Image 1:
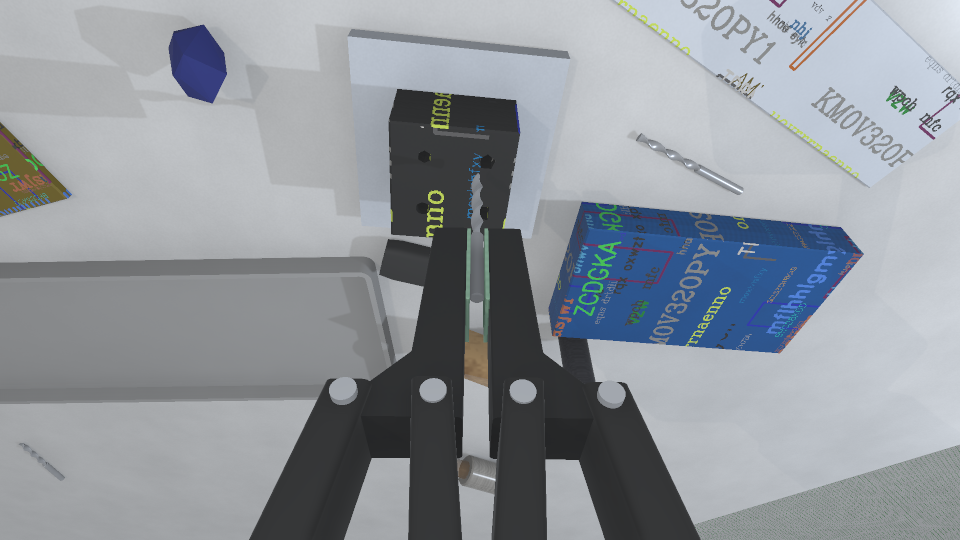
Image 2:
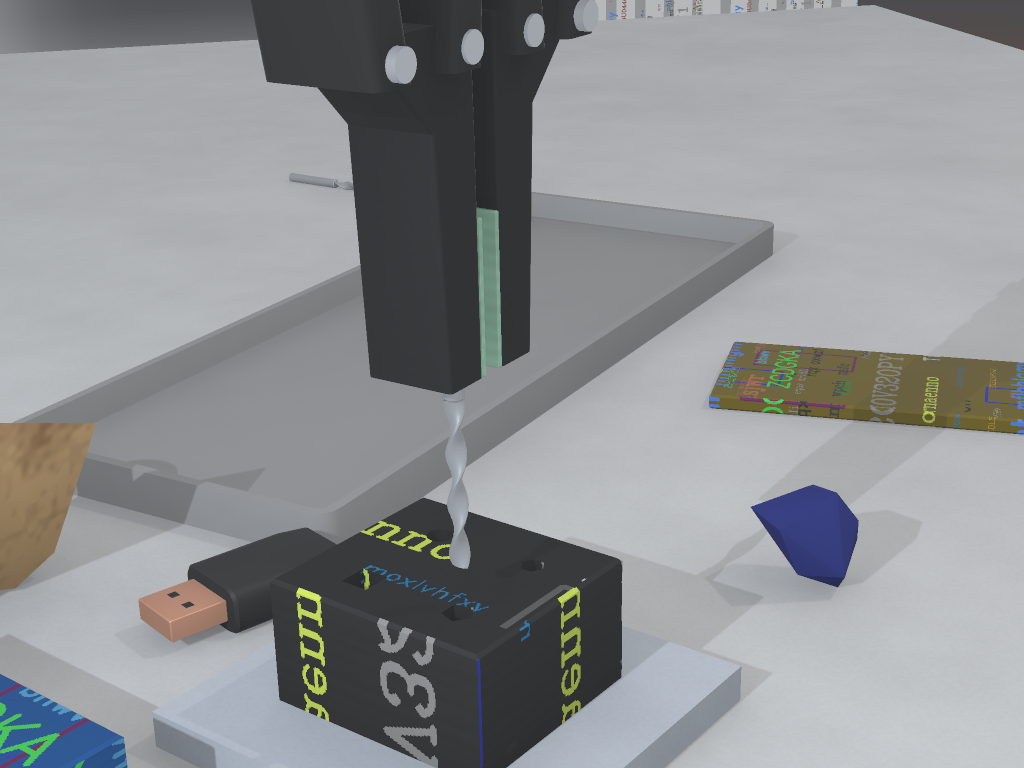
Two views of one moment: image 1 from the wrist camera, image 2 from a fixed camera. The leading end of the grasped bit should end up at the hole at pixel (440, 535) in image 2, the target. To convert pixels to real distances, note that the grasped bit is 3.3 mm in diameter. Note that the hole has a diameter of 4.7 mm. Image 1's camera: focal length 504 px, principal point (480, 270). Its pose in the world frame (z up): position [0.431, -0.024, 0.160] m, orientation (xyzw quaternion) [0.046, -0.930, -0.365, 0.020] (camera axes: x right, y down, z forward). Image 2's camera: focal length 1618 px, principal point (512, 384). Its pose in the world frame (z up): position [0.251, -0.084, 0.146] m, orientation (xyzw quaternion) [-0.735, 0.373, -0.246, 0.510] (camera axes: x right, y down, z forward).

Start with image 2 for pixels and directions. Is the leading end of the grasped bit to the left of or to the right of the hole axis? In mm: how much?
3.0 mm right
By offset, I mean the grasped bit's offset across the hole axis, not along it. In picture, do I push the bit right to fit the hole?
No
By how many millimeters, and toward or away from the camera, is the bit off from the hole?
23.9 mm toward the camera.
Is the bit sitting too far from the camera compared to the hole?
No
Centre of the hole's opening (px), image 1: (422, 208)
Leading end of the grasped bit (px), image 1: (477, 177)
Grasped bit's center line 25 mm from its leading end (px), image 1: (477, 229)
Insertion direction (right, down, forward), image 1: [0.00, -0.68, 0.73]
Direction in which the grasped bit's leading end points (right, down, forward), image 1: [0.00, -0.68, 0.73]
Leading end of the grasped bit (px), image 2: (460, 565)
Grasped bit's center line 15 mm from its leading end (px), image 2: (456, 476)
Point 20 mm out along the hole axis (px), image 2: (435, 426)
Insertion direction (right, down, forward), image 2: [0.02, 0.93, 0.36]
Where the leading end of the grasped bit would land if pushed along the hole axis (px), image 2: (461, 602)
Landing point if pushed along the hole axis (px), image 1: (477, 166)
